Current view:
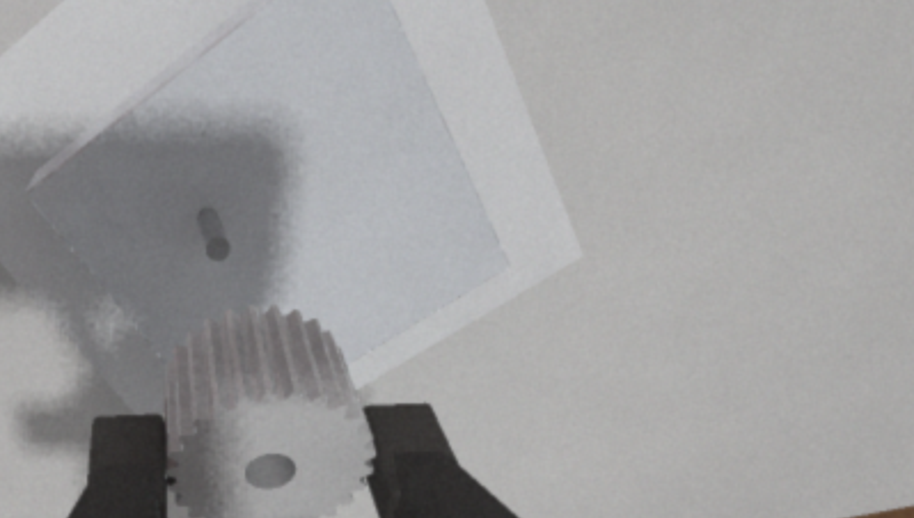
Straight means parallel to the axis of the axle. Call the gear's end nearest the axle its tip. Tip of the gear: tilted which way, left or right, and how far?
4.0° to the right

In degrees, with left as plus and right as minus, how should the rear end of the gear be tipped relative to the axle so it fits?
-4.0°

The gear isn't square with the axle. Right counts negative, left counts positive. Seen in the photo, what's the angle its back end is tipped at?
4.0°

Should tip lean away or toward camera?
away

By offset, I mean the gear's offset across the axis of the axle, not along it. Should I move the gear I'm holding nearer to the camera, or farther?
I should move it nearer.

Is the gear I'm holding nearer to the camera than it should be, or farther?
It's farther than it should be.
